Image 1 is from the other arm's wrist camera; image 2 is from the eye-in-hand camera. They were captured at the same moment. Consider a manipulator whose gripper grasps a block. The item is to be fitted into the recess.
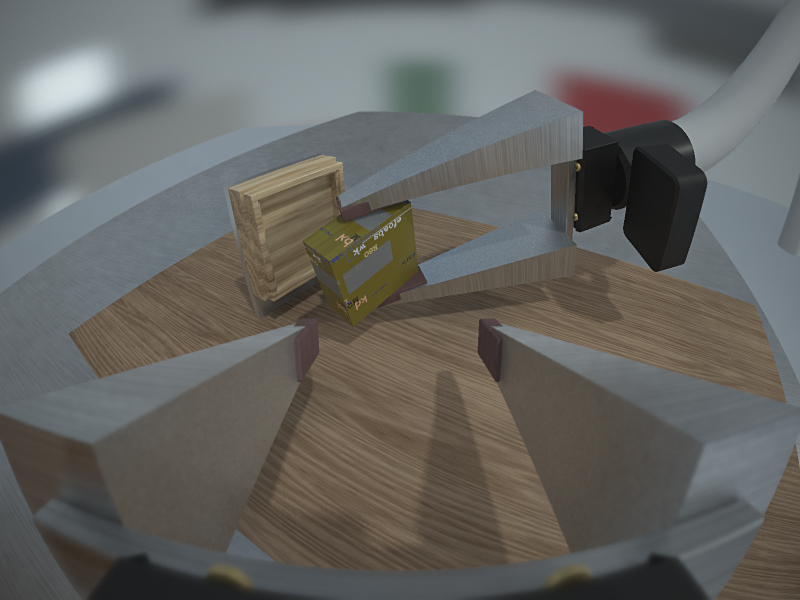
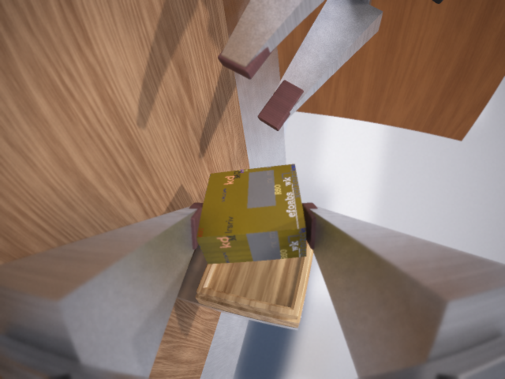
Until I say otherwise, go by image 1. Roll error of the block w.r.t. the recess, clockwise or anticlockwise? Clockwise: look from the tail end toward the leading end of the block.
Anticlockwise
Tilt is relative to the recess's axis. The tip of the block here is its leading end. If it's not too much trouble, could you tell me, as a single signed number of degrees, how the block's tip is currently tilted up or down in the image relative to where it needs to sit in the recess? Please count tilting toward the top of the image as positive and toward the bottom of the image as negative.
+10°
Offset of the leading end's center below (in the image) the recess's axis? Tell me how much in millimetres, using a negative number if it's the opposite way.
0.7
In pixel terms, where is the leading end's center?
(353, 248)
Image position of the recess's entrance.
(307, 230)
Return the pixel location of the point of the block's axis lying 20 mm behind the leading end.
(378, 265)
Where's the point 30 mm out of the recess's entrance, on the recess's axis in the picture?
(342, 243)
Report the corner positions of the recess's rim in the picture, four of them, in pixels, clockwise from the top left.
(261, 202), (337, 173), (344, 252), (279, 290)
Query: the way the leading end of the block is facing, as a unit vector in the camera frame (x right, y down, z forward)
[-0.70, -0.50, 0.50]
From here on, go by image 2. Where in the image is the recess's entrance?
(259, 259)
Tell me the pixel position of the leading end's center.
(256, 225)
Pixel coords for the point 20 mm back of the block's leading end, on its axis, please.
(251, 198)
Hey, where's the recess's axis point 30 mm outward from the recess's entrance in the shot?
(256, 236)
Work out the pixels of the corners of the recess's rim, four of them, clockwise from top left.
(232, 219), (306, 233), (291, 306), (206, 286)
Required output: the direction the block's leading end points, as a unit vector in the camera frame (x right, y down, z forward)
[0.15, 0.78, 0.61]
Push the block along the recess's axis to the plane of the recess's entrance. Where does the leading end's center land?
(259, 258)
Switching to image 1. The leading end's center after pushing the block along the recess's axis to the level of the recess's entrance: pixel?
(306, 230)
